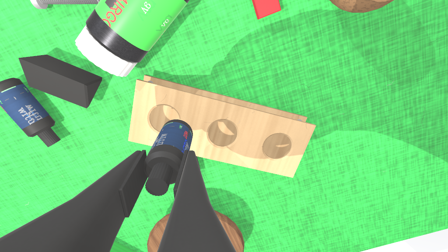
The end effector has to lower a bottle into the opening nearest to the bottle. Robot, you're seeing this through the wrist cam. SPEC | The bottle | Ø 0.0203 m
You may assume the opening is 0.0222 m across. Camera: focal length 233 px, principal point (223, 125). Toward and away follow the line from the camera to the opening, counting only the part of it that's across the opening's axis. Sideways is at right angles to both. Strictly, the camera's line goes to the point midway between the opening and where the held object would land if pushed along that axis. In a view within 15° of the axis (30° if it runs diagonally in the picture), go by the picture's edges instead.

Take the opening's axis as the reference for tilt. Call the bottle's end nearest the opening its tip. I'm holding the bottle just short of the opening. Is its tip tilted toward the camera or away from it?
Toward the camera.
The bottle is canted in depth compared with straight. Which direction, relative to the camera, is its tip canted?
Toward the camera
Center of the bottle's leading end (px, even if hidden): (177, 132)
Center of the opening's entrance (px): (164, 120)
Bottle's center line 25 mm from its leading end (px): (170, 152)
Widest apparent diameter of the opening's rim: 31 px
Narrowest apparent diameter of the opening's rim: 27 px
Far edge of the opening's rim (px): (158, 132)
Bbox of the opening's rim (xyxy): [148, 105, 179, 133]
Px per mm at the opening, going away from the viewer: 1.2
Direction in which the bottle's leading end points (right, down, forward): [-0.01, -0.42, 0.91]
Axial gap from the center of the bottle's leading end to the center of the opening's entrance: 21 mm
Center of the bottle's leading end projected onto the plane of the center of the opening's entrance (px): (182, 121)
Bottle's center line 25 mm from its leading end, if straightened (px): (170, 150)
